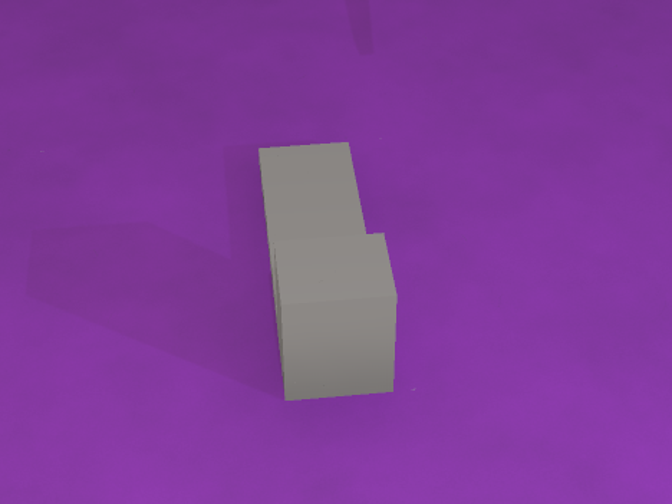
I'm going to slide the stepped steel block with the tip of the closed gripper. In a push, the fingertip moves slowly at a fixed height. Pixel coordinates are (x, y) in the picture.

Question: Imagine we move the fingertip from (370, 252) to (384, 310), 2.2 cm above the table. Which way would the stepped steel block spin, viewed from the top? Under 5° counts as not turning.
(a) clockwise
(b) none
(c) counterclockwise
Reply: a
